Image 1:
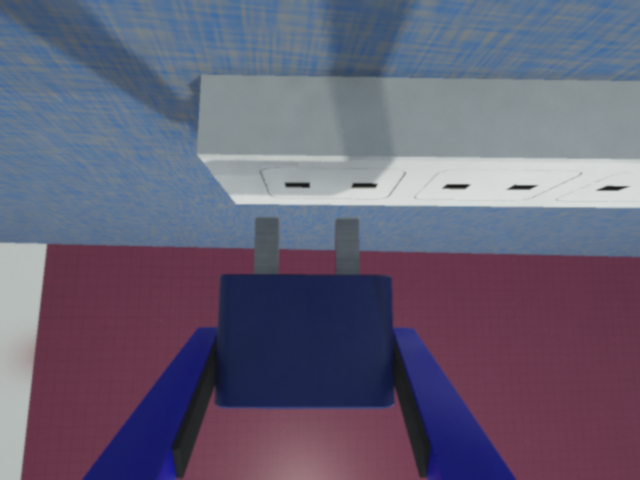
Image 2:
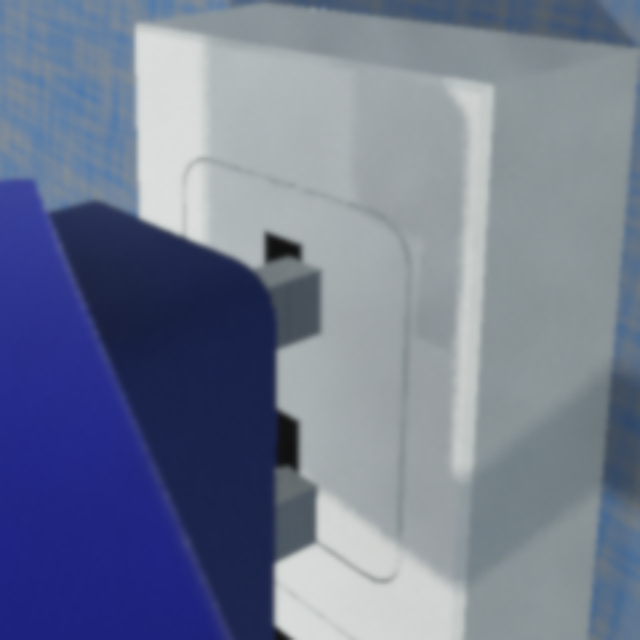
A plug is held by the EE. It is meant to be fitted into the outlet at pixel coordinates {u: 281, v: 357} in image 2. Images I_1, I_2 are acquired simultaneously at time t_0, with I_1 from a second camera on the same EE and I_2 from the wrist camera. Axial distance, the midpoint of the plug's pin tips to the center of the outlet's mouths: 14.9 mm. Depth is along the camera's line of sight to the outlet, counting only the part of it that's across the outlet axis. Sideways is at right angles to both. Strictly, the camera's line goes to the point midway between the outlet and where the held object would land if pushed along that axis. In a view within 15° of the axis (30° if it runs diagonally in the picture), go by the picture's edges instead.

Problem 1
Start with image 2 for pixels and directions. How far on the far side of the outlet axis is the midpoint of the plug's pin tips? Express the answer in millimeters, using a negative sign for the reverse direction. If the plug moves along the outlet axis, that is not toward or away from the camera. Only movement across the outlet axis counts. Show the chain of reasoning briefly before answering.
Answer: Image 2: tip at (307, 400), outlet at (281, 357)
Image 1: tip at (307, 218), outlet at (331, 185)
Let g be the gap along the axis, d the offset away from image 2's camera, and s the offset downward in image 2
s ≈ 4.9 mm
In image 2 it looks -0.5 mm out along the axis: 0.77 g + 0.64 d - 0.02 s = -0.5
In image 1 it looks -6.6 mm across the axis (right is positive): 0.57 d + 0.82 s = -6.6
Solving: g = 15.0 mm, d = -18.6 mm
Final answer: -18.6

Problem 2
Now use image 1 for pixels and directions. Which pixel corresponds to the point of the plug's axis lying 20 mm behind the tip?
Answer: (306, 290)

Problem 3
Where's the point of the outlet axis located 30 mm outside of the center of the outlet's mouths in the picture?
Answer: (331, 276)

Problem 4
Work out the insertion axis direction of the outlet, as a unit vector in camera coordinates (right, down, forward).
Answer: [0.01, -0.99, 0.15]

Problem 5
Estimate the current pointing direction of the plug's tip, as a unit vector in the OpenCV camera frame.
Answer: [0.01, -0.99, 0.15]

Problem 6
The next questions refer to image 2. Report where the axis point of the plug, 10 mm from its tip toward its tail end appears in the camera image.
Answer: (227, 433)

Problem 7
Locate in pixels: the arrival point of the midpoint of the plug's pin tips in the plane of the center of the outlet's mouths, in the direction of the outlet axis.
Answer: (412, 357)

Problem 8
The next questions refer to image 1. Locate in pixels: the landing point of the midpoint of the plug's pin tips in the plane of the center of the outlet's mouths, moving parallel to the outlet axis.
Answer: (307, 167)

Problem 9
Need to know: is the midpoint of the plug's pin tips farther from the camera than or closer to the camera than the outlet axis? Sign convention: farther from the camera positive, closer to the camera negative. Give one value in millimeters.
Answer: -18.0

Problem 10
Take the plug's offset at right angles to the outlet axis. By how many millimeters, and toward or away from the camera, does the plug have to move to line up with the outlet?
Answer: 18.0 mm away from the camera.
